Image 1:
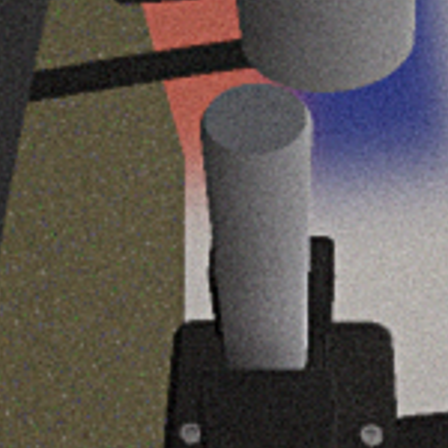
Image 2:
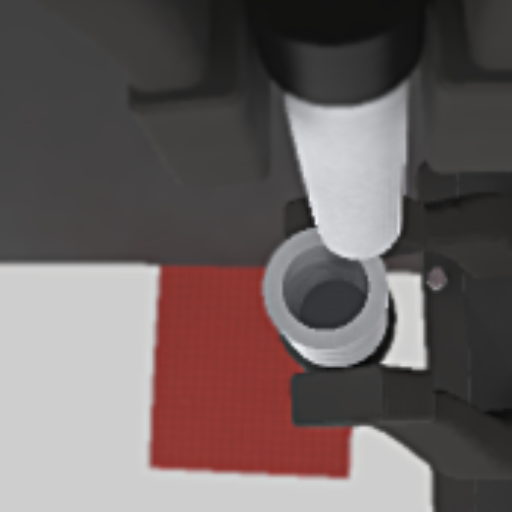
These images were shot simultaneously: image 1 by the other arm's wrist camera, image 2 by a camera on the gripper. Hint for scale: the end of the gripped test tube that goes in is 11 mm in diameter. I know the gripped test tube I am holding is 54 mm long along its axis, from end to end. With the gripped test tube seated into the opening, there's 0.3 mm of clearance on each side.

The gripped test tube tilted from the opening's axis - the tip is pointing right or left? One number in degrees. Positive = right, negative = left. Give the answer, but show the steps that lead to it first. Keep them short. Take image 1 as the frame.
Tip at [255, 117]
30 mm back along its center line: [263, 292]
If it were straight, that would be at [281, 292]
The difference has a component of 17.9 px left
At about 8.13 px/mm, that's 17.9 / 8.13 = 2.2 mm
Its tail end leans asin(2.2 / 30) = 4° that way, so its tip points right
Final answer: 4

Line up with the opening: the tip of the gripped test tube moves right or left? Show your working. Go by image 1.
Tip at [255, 117], opening at [327, 33]
Gap along the axis ≈ 6.0 mm
Pushed straight in, it lands at [248, 71]
Its miss has a component of 82.1 px left
Scale that way ≈ 10.69 px/mm
Offset = 82.1 / 10.69 = 7.7 mm
Final answer: right

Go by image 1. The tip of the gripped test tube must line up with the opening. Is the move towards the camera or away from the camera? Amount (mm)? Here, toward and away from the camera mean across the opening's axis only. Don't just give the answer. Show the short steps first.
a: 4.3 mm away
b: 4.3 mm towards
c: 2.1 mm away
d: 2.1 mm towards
Tip at [255, 117], opening at [327, 33]
Gap along the axis ≈ 6.0 mm
Pushed straight in, it lands at [248, 71]
Its miss has a component of 29.6 px towards the camera
Scale that way ≈ 6.86 px/mm
Offset = 29.6 / 6.86 = 4.3 mm
Final answer: a
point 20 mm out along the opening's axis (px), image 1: [335, 172]
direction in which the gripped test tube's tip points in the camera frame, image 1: [0.06, -0.61, -0.79]
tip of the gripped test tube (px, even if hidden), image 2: [359, 220]
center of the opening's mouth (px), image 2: [325, 287]
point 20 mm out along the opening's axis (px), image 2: [313, 253]
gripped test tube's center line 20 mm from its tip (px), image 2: [353, 158]
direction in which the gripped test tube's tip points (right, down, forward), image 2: [0.03, 0.10, 0.99]
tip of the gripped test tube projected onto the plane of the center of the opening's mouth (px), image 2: [360, 231]
